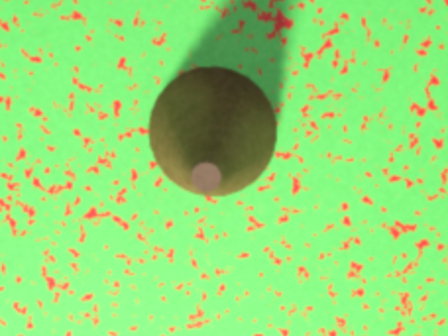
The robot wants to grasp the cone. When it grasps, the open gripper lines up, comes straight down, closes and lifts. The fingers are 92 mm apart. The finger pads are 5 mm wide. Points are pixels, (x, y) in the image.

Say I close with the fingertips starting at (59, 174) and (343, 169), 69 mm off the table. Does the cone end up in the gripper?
Yes
